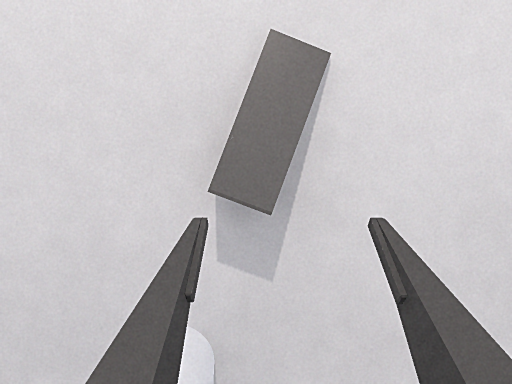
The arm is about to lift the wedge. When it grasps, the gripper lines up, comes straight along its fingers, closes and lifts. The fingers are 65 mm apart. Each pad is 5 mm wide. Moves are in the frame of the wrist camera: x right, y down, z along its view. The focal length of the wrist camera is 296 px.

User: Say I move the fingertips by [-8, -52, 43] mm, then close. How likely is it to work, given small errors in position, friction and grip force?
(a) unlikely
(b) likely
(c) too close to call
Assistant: c
